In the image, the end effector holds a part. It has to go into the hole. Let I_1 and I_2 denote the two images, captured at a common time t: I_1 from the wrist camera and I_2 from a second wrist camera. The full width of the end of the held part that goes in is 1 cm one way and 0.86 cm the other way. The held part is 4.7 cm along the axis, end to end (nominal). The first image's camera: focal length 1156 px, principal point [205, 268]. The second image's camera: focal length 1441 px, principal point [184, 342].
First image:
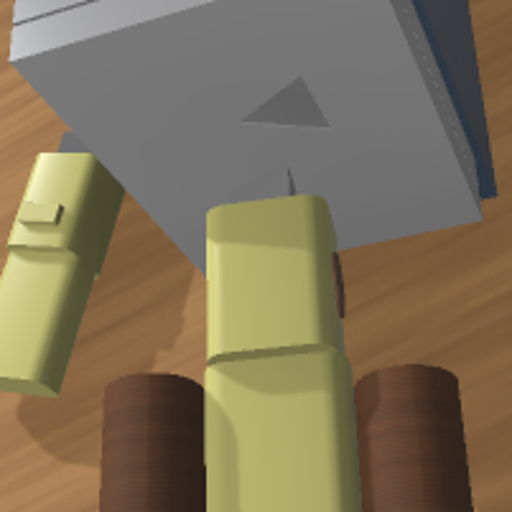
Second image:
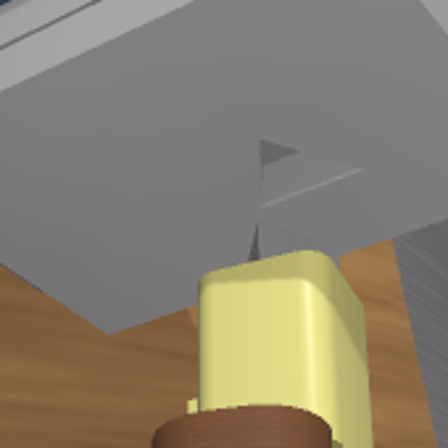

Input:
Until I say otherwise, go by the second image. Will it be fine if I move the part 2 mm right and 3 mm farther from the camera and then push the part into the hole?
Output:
No. Turn the part 10 degrees counterclockwise, as seen from its tail end. Then make that move, and slide it straight in.
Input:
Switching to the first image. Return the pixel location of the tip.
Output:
[271, 187]
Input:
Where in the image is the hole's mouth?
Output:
[290, 110]
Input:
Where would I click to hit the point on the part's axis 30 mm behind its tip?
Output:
[280, 421]
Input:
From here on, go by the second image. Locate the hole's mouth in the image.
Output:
[293, 172]
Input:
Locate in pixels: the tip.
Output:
[280, 246]
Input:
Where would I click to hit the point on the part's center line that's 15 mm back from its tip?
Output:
[285, 383]
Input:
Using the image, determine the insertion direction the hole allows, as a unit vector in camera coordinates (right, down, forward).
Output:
[0.00, -0.88, 0.48]
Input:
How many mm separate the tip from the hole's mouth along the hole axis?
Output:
10 mm
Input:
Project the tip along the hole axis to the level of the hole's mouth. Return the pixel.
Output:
[277, 159]
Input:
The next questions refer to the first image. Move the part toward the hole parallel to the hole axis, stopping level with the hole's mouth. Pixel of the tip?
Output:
[268, 116]
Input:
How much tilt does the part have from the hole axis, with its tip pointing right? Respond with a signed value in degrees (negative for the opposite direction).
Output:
0
